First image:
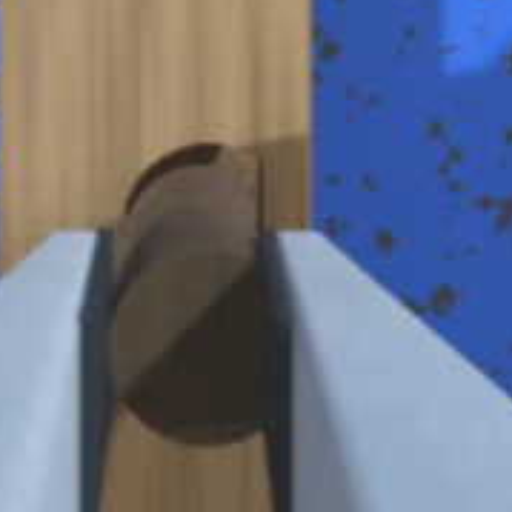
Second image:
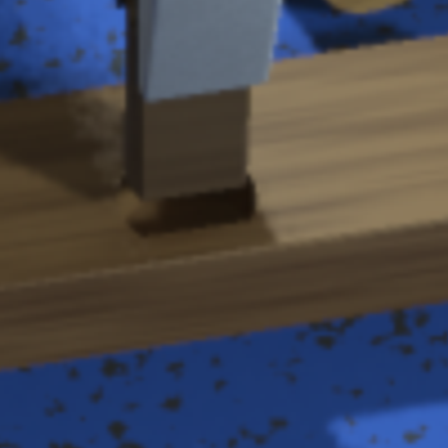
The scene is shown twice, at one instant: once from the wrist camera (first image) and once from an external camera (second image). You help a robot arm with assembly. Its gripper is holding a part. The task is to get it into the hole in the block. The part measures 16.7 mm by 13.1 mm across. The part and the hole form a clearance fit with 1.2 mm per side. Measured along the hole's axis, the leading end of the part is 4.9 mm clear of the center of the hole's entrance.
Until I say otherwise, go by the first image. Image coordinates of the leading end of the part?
(202, 244)
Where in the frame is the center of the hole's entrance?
(209, 230)
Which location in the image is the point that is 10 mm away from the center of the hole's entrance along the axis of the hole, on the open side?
(210, 257)
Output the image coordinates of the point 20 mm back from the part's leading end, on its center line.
(204, 308)
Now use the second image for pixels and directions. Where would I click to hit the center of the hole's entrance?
(187, 197)
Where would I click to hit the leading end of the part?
(185, 168)
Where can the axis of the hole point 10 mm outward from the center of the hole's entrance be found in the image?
(188, 146)
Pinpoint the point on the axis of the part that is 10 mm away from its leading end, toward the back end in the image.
(187, 116)
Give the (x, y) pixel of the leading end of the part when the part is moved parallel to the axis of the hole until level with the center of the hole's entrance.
(185, 192)
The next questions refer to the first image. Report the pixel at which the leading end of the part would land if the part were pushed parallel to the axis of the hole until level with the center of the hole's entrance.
(201, 231)
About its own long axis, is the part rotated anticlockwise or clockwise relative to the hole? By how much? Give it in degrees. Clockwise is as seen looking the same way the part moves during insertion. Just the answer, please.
0 degrees
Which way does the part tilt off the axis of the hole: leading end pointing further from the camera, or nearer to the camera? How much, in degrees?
0 degrees
